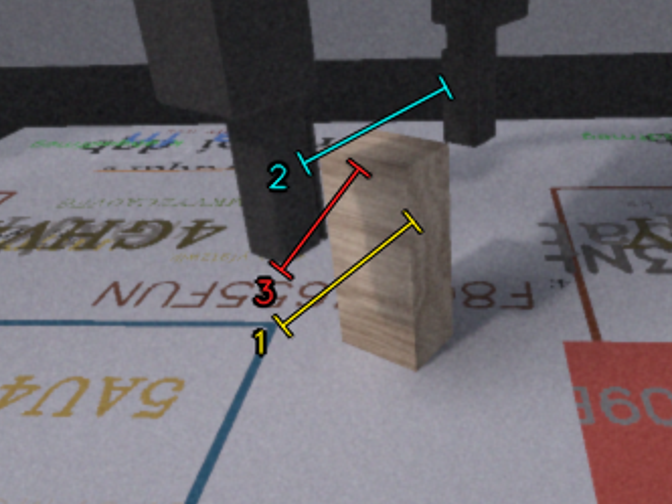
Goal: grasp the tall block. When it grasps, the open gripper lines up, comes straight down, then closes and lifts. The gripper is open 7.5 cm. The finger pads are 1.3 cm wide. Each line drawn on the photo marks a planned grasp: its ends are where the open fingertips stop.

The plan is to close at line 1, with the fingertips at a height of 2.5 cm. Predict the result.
It's held firmly, and lifts cleanly.
